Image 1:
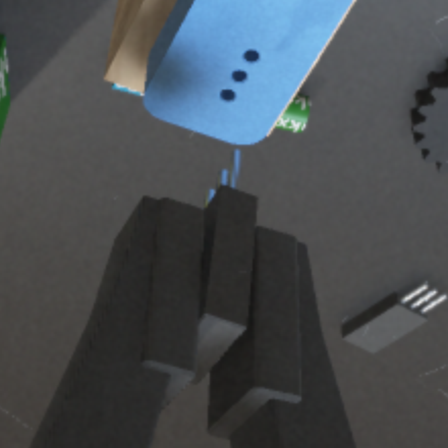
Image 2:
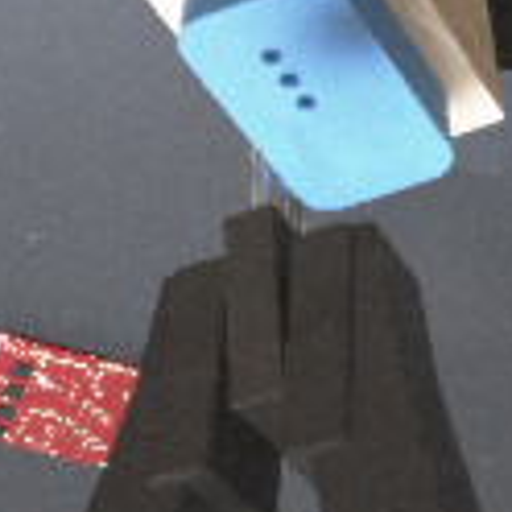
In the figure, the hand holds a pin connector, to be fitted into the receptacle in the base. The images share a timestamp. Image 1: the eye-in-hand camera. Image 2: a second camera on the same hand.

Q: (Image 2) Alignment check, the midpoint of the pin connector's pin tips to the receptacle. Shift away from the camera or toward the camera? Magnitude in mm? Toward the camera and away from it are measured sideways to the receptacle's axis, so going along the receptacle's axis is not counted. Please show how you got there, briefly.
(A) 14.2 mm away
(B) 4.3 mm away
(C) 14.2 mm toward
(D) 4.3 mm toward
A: Image 2: tip at (275,178), receptacle at (289,81)
Image 1: tip at (223,174), receptacle at (239,76)
Let g be the gap along the axis, d the offset away from image 2's camera, and s the offset to the right in image 2
s ≈ -1.4 mm
In image 2 it looks 12.3 mm out along the axis: 0.71 g + 0.7 d = 12.3
In image 1 it looks 16.4 mm out along the axis: 0.63 g - 0.45 d - 0.62 s = 16.4
Solving: g = 21.6 mm, d = -4.3 mm
Final answer: B
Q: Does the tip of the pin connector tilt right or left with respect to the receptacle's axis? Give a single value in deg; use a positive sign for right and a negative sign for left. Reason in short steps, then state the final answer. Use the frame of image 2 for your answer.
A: Tip at (275,178)
20 mm back along its center line: (285,305)
If it were straight, that would be at (271,308)
The difference has a component of 13.7 px right
At about 8.98 px/mm, that's 13.7 / 8.98 = 1.5 mm
Its tail end leans asin(1.5 / 20) = 4° that way, so its tip points left
Final answer: -4
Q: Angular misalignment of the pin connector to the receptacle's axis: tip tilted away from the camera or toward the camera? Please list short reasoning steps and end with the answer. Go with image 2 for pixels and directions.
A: Tip at (275,178)
20 mm back along its center line: (285,305)
If it were straight, that would be at (271,308)
The difference has a component of 3.4 px toward the camera
At about 4.88 px/mm, that's 3.4 / 4.88 = 0.7 mm
Its tail end leans asin(0.7 / 20) = 2° that way, so its tip points away from the camera
Final answer: away
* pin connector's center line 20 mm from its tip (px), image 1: (212,261)
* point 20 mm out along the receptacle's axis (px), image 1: (239,152)
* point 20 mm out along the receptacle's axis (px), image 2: (286,191)
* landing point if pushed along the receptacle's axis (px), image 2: (280,59)
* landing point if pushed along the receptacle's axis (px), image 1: (225,91)
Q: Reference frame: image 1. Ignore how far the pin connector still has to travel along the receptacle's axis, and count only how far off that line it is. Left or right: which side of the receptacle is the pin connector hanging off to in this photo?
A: left
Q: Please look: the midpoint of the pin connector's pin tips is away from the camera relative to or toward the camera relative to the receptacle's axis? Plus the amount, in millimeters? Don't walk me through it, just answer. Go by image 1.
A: away, 3.6 mm
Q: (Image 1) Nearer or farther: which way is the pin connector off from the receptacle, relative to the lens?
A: Farther
